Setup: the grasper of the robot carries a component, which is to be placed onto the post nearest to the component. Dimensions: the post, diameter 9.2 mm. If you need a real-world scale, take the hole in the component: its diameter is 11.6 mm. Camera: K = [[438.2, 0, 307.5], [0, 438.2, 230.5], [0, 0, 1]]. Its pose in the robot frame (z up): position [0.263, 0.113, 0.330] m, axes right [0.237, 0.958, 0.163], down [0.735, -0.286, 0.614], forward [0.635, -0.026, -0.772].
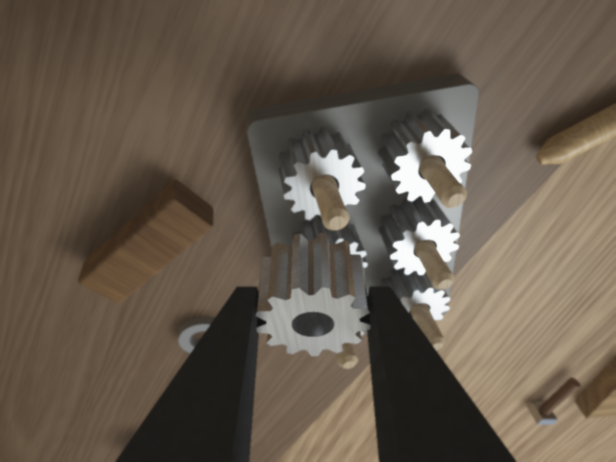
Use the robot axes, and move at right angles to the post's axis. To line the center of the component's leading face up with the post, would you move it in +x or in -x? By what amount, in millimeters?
+x, 1.2 mm

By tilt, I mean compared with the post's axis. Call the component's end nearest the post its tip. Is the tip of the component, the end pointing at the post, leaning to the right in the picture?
Yes

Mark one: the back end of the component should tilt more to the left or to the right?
right

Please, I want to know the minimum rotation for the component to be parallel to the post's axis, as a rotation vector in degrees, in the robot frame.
[-10, -2, 0]

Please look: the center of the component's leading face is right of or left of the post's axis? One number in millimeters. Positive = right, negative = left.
-12.0

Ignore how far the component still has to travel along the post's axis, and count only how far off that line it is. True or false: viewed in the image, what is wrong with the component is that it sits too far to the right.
False

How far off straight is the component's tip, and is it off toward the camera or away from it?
2°, toward the camera

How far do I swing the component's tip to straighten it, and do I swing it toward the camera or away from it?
2°, away from the camera
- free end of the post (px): [337, 222]
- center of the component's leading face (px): [312, 270]
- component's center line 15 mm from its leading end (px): [312, 310]
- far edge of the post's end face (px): [338, 228]
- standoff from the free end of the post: 19.6 mm
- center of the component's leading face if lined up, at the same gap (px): [351, 261]
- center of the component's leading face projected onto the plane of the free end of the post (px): [302, 230]
